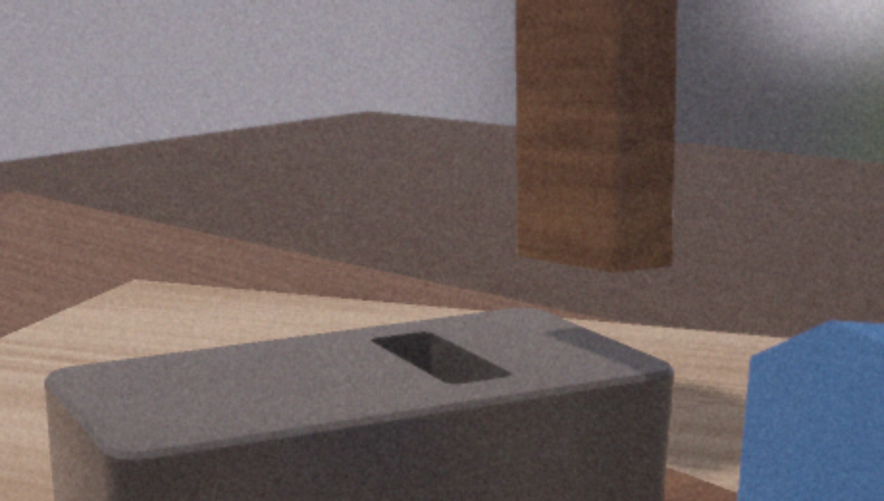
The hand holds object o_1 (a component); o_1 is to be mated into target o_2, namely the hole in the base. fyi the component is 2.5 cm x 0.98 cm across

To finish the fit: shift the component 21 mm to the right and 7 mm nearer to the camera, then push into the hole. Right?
Not yet. That move goes the wrong way. Tilt the component's rear end 3.0° to the right and 4.4° nearer to the camera, pivoting on its tip. Shift the component 21 mm to the left and 7 mm nearer to the camera. Then slide it straight in.

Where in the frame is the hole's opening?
[438, 356]

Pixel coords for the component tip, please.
[591, 260]

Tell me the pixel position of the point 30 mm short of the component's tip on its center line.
[592, 38]

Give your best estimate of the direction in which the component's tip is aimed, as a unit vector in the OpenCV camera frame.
[0.06, 0.96, 0.27]

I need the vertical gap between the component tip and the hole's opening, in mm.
13 mm

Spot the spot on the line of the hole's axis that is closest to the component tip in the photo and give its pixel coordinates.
[440, 268]

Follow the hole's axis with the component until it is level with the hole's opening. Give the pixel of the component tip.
[586, 346]

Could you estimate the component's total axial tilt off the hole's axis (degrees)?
5.3°
